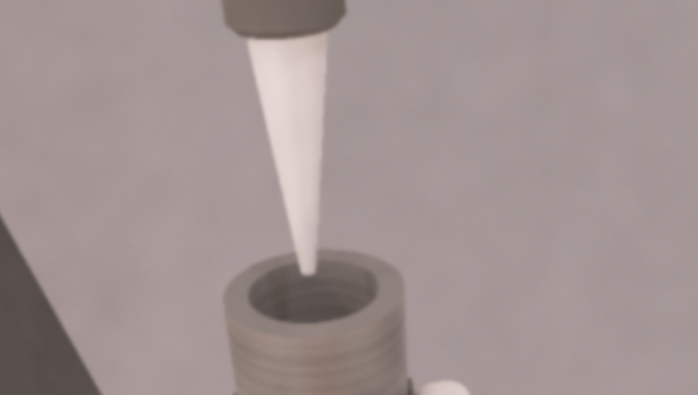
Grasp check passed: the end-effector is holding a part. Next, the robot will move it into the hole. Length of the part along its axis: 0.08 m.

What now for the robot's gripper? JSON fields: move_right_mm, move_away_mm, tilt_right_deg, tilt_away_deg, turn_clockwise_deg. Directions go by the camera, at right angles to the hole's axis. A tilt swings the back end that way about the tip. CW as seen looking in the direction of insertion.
{"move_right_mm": 0.4, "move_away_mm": -2.5, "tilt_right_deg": 0, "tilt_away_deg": 0, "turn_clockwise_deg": 0}
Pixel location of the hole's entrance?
(313, 289)
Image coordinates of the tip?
(308, 271)
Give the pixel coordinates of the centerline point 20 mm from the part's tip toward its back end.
(294, 116)
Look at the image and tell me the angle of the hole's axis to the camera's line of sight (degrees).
62
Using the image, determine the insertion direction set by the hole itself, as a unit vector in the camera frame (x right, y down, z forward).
[0.07, 0.82, 0.56]
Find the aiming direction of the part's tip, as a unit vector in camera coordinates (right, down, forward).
[0.07, 0.82, 0.56]
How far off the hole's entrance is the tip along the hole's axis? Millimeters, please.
1 mm
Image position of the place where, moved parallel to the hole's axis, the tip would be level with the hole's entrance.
(309, 281)
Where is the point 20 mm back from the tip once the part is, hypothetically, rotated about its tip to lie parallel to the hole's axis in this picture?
(294, 116)
